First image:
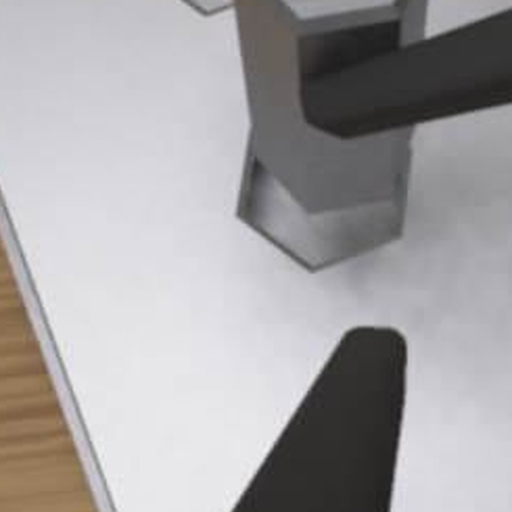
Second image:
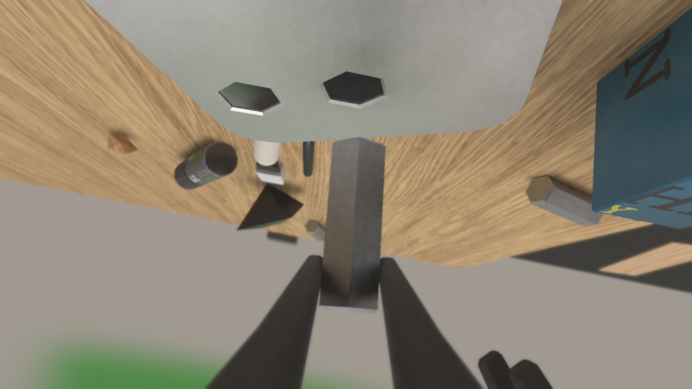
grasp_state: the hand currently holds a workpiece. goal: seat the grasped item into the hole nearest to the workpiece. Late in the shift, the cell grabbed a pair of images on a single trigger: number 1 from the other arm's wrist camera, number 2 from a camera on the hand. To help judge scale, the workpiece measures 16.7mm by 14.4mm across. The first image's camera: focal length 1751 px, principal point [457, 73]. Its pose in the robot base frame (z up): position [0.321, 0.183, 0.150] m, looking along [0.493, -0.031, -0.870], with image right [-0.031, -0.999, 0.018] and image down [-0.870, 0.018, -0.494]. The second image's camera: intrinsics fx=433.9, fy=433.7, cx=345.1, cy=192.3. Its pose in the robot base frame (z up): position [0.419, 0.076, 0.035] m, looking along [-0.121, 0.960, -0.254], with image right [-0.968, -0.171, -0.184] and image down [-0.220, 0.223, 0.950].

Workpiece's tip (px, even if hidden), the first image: [336, 144]
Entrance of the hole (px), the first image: [325, 181]
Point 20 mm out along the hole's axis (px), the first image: [327, 121]
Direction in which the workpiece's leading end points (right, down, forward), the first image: [-0.06, 0.40, 0.92]
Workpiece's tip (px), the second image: [359, 146]
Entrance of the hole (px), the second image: [353, 91]
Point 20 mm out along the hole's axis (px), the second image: [352, 154]
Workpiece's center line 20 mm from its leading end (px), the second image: [354, 216]
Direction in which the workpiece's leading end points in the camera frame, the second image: [0.07, -0.96, 0.27]
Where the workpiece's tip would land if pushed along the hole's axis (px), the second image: [360, 90]
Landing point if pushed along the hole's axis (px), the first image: [333, 196]

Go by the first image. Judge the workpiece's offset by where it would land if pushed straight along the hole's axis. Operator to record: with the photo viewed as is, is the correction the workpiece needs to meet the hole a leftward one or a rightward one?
Leftward

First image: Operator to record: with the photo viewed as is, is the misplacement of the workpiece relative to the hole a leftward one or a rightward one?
Rightward

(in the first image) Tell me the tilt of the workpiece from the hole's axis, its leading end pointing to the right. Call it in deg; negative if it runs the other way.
1

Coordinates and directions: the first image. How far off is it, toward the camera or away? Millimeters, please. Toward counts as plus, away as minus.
+1.7 mm

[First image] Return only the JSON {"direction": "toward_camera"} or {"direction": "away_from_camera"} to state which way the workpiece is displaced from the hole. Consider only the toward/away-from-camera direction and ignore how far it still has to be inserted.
{"direction": "toward_camera"}

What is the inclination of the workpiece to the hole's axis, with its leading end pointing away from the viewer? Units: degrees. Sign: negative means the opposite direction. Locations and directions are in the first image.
-2

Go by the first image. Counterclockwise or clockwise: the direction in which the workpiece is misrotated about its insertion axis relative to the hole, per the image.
clockwise

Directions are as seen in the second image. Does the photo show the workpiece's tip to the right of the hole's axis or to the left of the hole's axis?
Right

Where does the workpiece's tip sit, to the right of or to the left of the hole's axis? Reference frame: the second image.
Right
